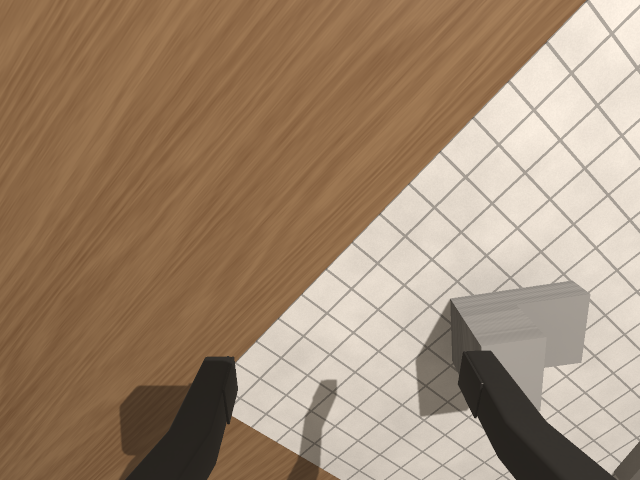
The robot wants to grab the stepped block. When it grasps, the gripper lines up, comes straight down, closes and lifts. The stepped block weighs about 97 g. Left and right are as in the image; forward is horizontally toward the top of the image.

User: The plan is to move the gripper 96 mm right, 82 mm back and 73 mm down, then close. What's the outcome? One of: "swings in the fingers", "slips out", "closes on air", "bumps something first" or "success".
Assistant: success

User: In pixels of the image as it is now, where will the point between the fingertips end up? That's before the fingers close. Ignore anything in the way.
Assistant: [496, 391]

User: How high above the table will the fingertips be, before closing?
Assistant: 29 mm
